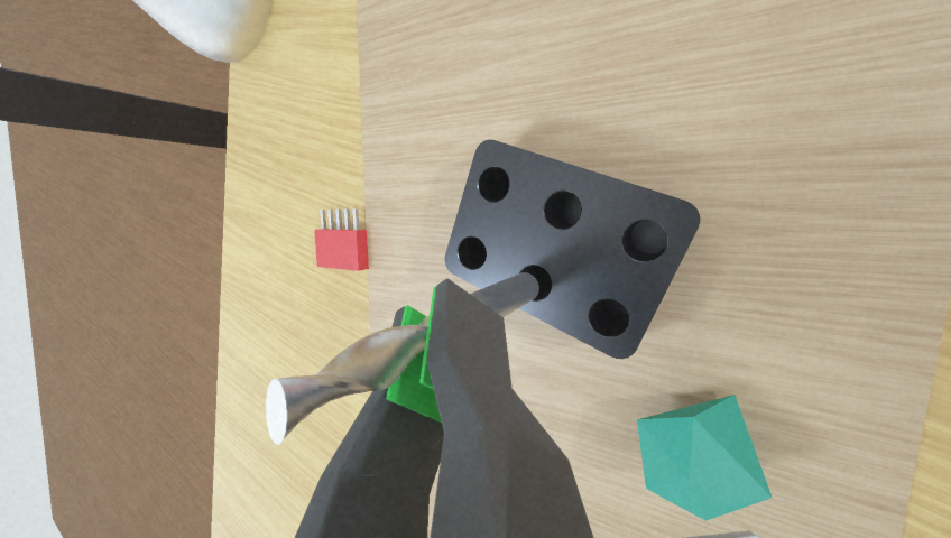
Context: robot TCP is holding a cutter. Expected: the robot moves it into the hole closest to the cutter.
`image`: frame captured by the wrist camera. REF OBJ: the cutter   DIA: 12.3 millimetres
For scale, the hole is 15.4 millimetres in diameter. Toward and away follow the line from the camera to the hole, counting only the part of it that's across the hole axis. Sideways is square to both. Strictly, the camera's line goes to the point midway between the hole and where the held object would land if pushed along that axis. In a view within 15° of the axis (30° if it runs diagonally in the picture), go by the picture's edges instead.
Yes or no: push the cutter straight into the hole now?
Yes. It's lined up and straight, so push it straight in.

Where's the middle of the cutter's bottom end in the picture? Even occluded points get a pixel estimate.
x=526, y=286

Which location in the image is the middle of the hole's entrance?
x=534, y=283

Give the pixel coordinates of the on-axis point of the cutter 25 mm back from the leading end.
x=500, y=299

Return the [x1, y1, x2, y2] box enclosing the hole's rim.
[517, 265, 551, 300]

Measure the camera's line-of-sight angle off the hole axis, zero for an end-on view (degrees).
23°

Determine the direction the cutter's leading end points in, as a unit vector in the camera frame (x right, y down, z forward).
[0.49, -0.13, 0.86]

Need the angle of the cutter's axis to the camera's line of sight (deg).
25°

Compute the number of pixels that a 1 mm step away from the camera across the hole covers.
2.1

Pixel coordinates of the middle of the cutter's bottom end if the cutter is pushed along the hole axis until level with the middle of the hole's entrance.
x=531, y=283

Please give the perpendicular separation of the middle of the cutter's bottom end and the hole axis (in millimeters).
1 mm
